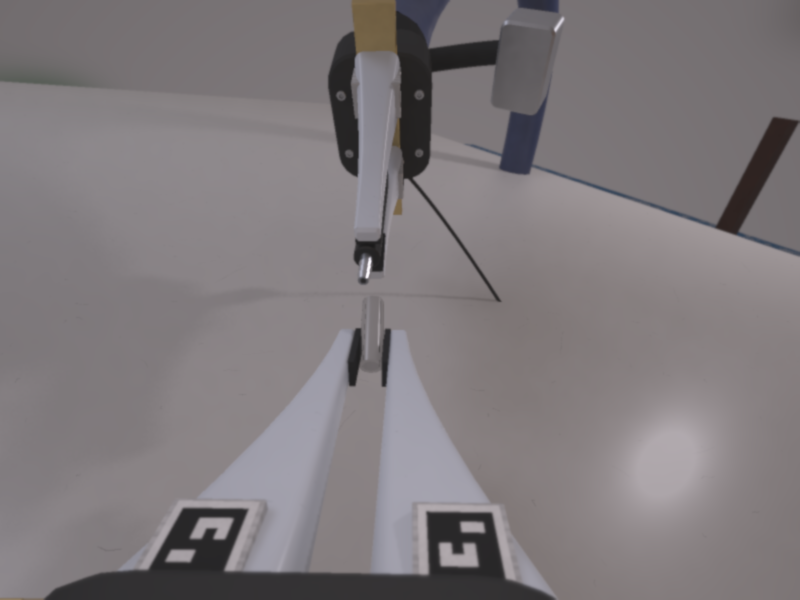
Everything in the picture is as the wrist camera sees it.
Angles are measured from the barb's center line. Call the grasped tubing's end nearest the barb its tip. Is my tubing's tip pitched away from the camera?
No.

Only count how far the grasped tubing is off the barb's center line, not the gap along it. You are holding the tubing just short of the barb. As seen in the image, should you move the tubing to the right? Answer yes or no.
No

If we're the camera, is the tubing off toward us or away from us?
away from us

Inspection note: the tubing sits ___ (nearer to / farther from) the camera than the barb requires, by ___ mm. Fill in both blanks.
Farther from, 7.9 mm

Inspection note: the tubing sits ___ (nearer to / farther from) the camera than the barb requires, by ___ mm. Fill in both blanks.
Farther from, 7.9 mm

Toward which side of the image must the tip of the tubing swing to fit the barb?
Right
